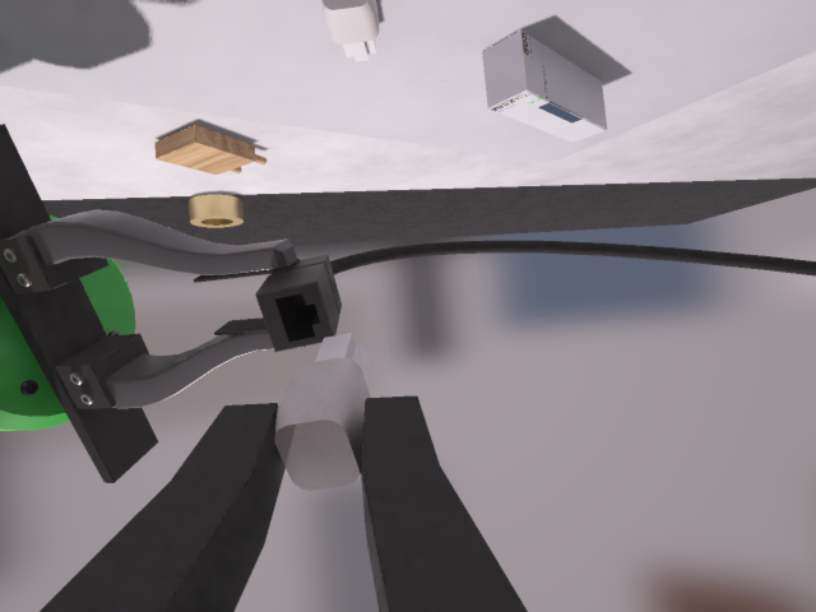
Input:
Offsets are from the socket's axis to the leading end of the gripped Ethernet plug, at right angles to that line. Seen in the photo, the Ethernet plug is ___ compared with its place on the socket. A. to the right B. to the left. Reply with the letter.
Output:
A

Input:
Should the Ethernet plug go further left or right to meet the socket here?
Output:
left

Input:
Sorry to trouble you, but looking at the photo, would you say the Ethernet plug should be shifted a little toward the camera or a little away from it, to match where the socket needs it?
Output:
toward

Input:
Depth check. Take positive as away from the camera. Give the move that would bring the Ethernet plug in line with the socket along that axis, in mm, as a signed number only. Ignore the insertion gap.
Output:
-1

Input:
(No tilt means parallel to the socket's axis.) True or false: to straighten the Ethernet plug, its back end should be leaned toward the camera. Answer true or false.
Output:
true

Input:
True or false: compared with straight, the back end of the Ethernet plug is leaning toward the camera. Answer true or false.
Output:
false

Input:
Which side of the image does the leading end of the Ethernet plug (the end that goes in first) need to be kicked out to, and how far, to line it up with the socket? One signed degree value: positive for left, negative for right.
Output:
3°
